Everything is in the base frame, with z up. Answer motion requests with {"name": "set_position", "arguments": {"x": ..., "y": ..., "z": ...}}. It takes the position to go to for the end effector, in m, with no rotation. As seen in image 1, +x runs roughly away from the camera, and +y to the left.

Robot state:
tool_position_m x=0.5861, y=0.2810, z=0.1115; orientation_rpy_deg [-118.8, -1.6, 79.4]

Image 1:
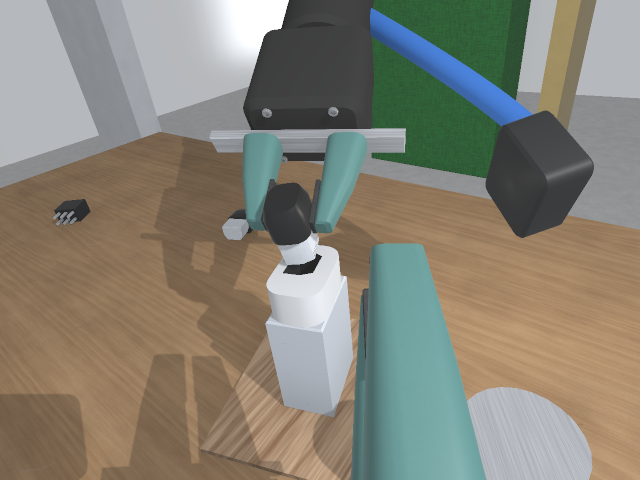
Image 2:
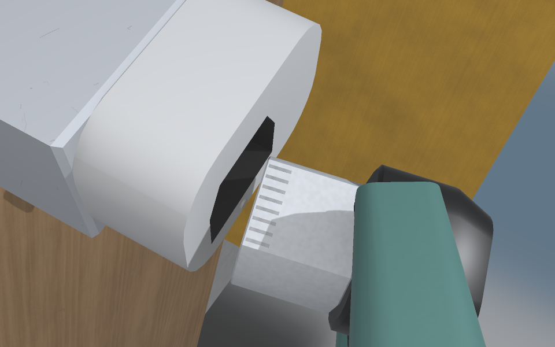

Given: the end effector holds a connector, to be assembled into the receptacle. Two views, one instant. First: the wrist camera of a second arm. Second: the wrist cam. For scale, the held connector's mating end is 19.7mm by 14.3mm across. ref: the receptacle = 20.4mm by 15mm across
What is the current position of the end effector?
x=0.5861, y=0.2810, z=0.1115

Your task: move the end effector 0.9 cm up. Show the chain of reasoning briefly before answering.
Now at x=0.5861, y=0.2810, z=0.1115
Move by x=0.0000, y=0.0000, z=0.0090
x: 0.5861 + 0.0000 = 0.5861
y: 0.2810 + 0.0000 = 0.2810
z: 0.1115 + 0.0090 = 0.1205
So: {"name": "set_position", "arguments": {"x": 0.5861, "y": 0.2810, "z": 0.1205}}

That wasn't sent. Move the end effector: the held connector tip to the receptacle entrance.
{"name": "set_position", "arguments": {"x": 0.5809, "y": 0.2814, "z": 0.1072}}
